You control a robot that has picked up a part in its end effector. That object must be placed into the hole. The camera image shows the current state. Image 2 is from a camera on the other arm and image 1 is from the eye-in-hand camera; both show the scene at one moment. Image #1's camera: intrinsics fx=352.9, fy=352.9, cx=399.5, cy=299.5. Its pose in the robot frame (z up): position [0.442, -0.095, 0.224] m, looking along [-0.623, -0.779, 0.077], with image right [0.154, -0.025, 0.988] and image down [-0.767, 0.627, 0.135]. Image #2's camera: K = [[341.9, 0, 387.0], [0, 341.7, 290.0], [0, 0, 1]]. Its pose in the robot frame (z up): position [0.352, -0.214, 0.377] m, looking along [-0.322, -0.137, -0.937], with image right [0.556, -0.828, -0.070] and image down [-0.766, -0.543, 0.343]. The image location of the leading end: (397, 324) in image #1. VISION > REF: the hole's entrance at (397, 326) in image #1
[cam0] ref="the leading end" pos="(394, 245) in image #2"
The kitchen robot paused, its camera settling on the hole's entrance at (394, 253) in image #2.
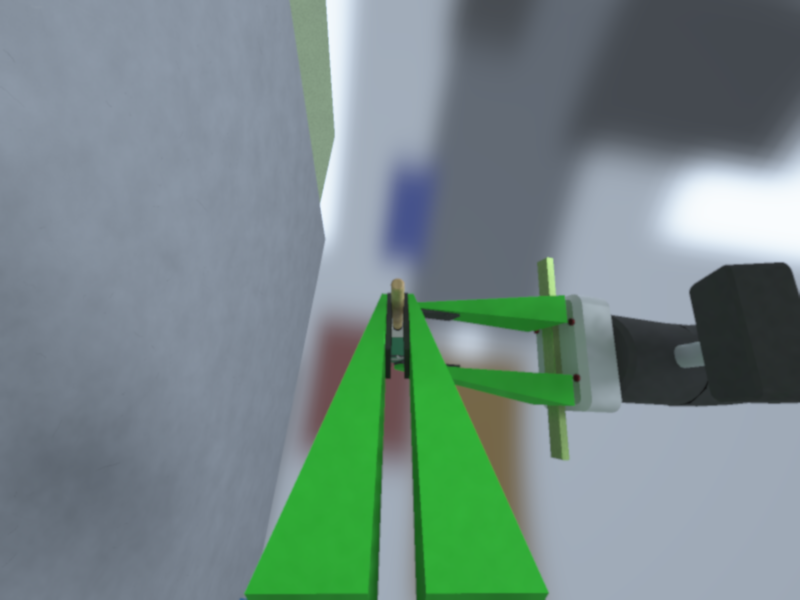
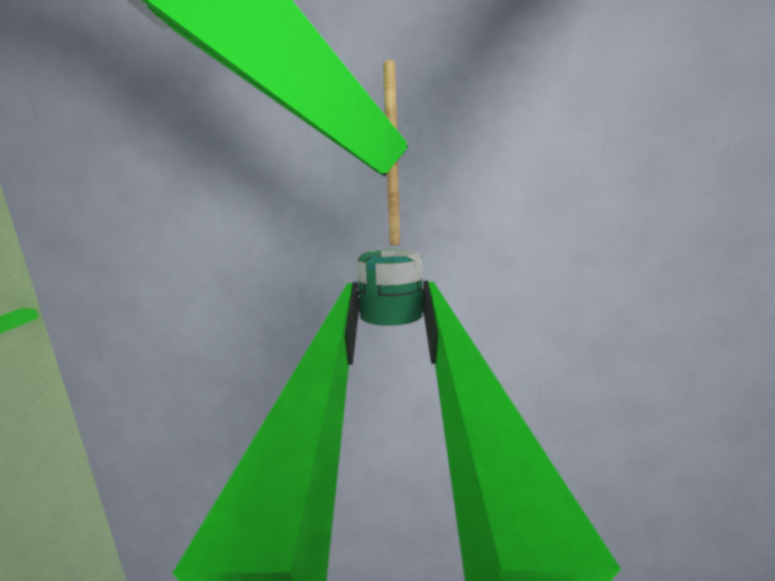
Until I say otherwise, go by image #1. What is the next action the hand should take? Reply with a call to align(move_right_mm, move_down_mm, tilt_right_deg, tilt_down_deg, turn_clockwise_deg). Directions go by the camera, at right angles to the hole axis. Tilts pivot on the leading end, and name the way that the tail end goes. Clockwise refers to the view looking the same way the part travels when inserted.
align(0.0, 0.0, 0, 0, 0)
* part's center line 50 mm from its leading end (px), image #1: (397, 298)
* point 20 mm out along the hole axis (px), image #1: (397, 317)
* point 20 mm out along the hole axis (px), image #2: (393, 203)
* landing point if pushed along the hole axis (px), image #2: (395, 253)
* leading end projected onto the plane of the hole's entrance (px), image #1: (397, 326)
